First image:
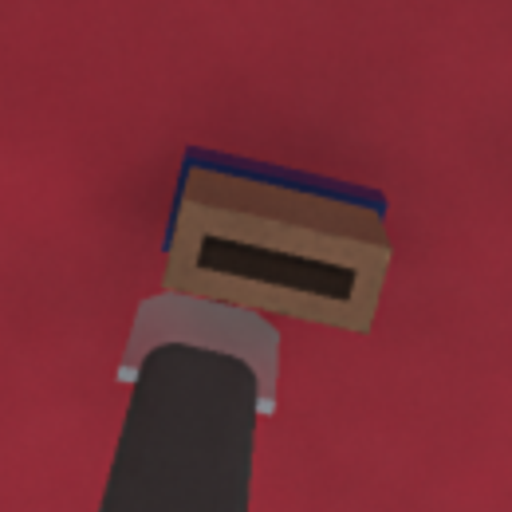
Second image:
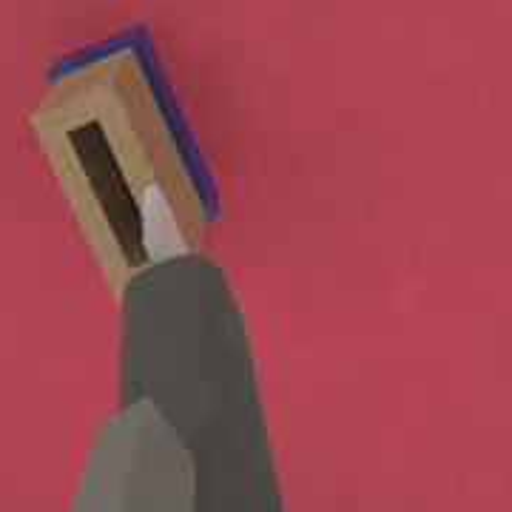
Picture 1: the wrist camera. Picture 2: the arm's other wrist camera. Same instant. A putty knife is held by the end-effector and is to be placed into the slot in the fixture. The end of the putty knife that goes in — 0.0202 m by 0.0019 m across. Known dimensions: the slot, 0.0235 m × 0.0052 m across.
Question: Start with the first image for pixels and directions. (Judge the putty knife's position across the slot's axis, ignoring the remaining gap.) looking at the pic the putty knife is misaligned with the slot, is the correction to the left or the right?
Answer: to the right
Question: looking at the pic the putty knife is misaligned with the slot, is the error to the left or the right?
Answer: to the left
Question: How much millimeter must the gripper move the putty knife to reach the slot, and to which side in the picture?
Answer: 9.6 mm to the right
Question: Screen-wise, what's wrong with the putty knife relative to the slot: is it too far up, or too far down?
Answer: It's too far down on the screen.
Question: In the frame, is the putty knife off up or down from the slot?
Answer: down
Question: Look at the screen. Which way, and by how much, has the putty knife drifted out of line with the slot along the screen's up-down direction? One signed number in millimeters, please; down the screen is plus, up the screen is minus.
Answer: +4.6 mm
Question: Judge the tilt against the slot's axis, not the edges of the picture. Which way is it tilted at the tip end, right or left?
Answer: right
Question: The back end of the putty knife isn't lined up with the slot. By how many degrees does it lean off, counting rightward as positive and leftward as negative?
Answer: -2°
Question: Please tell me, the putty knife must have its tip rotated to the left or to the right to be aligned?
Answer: To the left.
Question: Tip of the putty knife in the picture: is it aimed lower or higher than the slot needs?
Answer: higher
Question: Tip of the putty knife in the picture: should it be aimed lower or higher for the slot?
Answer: lower
